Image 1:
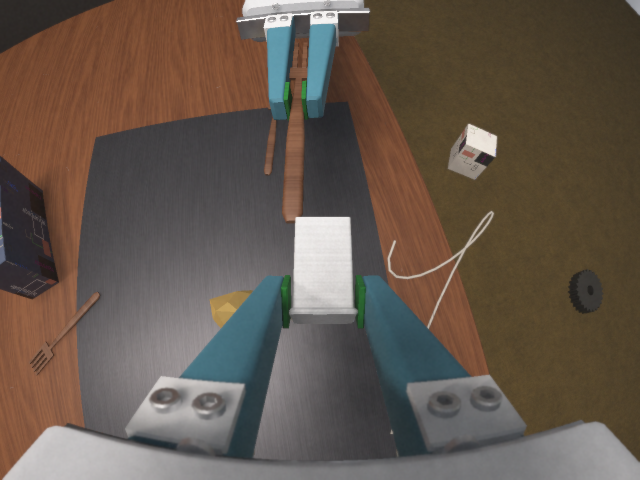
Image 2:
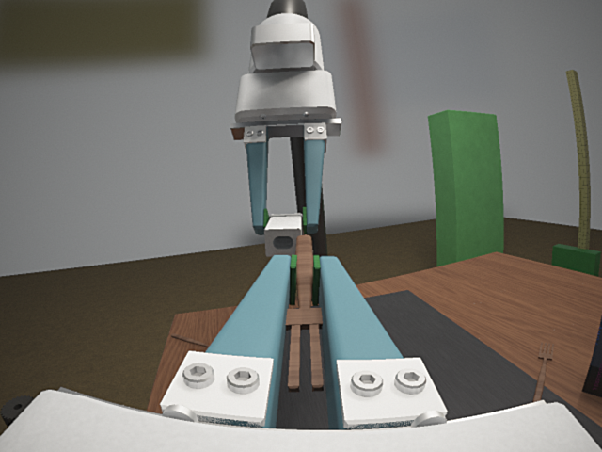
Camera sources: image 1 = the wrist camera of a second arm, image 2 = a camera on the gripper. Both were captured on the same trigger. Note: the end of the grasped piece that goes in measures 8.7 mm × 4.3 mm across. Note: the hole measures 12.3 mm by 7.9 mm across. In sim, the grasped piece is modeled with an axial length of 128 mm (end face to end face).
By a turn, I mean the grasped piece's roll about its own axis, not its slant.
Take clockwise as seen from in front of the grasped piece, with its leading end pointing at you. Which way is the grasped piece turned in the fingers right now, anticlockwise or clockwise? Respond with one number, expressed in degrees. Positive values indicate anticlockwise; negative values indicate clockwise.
-4
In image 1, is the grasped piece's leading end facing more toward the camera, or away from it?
toward
